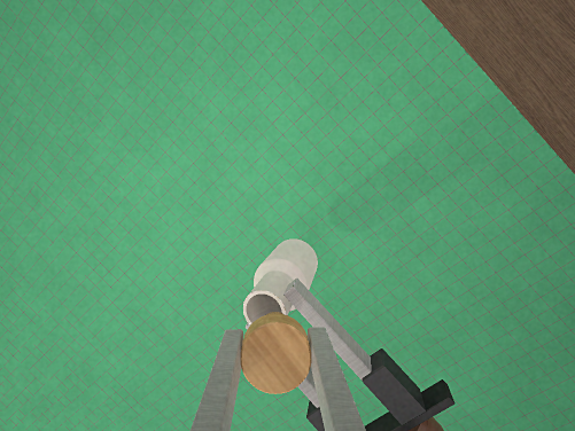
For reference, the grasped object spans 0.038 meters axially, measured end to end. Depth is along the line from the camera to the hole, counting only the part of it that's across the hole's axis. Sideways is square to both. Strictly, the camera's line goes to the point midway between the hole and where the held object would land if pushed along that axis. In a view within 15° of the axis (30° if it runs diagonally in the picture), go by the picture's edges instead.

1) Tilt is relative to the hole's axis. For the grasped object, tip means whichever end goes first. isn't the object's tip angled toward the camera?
no
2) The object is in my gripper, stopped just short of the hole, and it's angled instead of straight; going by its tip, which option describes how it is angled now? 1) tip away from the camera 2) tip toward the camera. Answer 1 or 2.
1
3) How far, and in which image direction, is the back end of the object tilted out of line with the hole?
11° to the right
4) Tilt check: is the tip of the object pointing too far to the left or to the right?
left
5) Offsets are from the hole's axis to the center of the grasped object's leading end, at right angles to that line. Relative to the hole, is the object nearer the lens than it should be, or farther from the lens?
Nearer
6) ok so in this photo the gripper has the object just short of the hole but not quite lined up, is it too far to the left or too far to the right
too far to the right
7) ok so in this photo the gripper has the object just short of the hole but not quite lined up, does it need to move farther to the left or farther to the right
farther to the left
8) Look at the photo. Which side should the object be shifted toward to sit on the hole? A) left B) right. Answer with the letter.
A
